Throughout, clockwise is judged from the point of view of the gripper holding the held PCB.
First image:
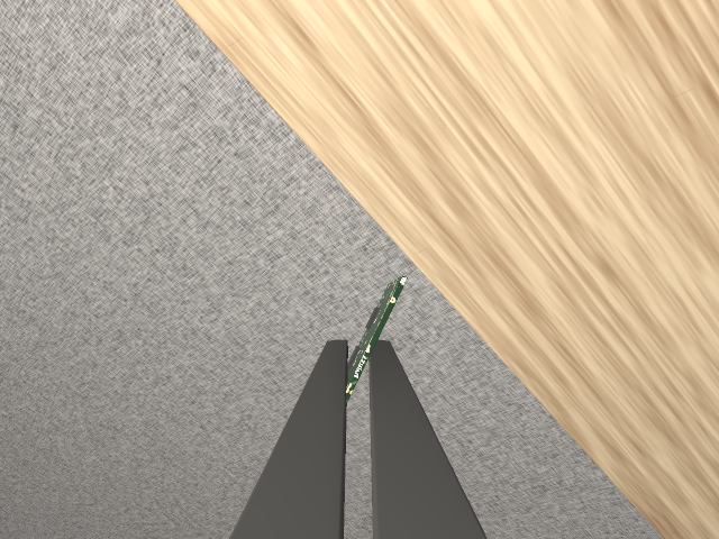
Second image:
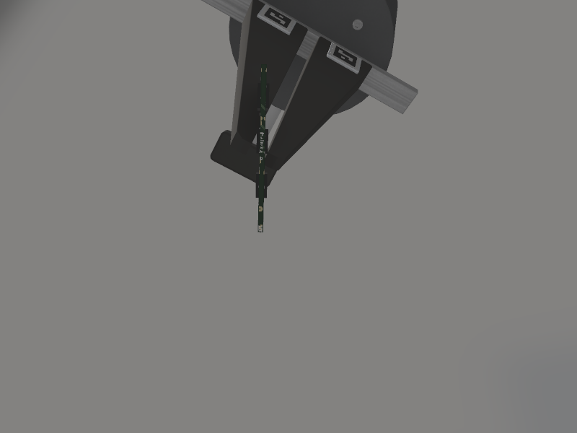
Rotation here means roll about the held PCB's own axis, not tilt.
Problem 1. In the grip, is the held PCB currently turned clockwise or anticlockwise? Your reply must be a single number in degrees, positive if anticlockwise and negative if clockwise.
-26
